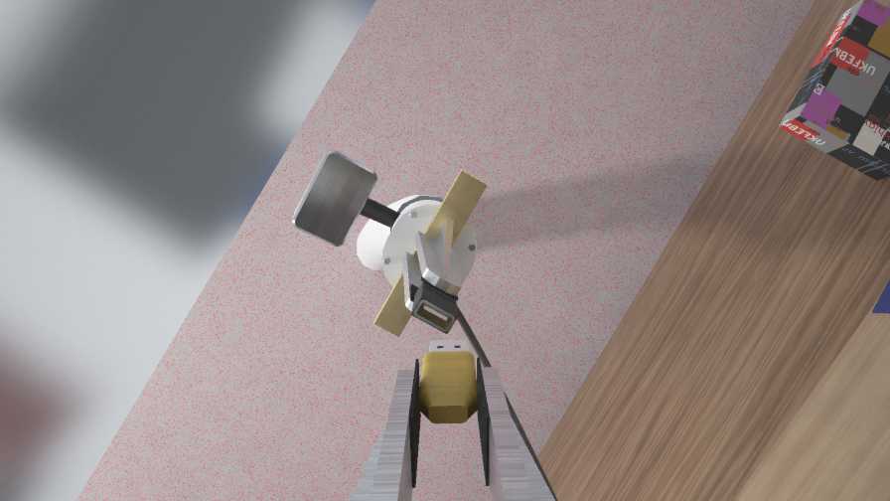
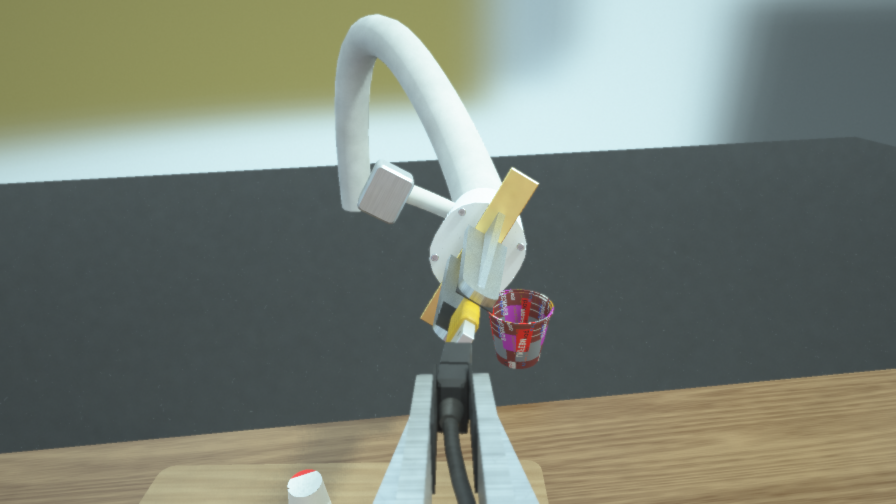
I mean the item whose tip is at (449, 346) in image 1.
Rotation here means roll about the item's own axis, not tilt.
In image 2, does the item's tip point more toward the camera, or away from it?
toward
